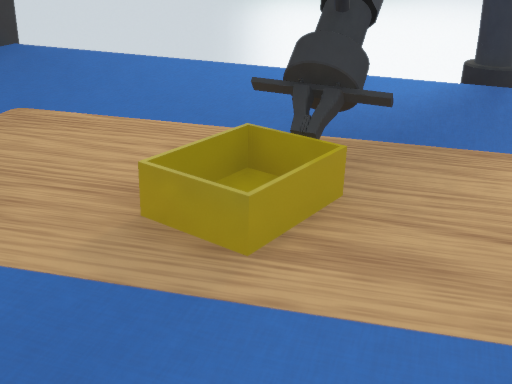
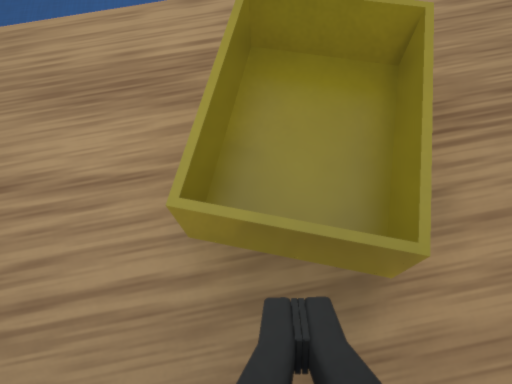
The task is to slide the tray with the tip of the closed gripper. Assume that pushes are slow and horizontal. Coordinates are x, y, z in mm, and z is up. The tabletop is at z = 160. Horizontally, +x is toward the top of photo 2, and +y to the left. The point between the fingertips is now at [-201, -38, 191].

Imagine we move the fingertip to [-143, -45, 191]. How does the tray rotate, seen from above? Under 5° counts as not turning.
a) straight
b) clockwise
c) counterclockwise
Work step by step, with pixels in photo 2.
The push goes from [296, 314] to [307, 167].
In photo 2, it goes mostly up.
The center of mass is at [310, 126]. Projected to the push's height, it's at [314, 106].
The push's line passes through the center of mass.
Pushing up, through the center of mass, slides it with almost no turn.
Answer: a

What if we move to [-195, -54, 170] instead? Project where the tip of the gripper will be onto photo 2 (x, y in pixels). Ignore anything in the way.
[330, 303]

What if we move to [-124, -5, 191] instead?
[213, 131]
